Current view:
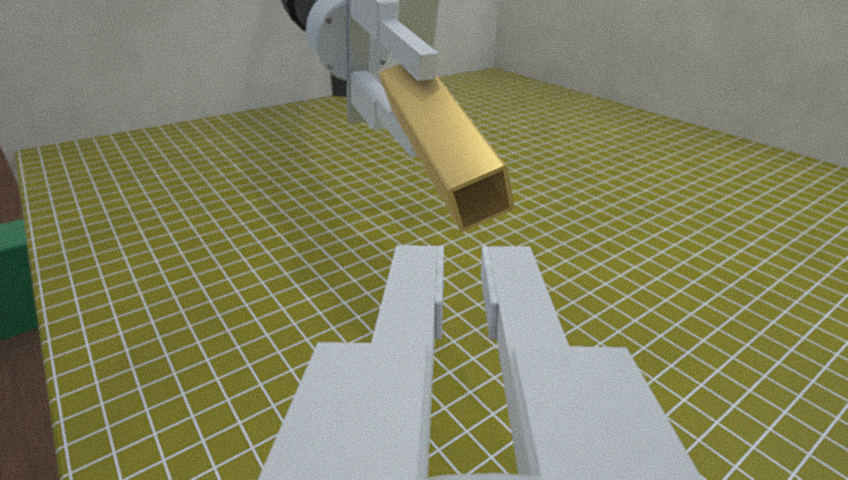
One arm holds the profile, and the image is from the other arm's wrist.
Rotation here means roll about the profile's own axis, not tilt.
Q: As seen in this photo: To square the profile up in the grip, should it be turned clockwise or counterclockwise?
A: clockwise
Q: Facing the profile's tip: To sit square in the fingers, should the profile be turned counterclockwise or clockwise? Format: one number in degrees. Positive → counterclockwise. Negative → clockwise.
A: -21
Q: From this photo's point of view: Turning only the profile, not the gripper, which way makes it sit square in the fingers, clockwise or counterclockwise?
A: clockwise
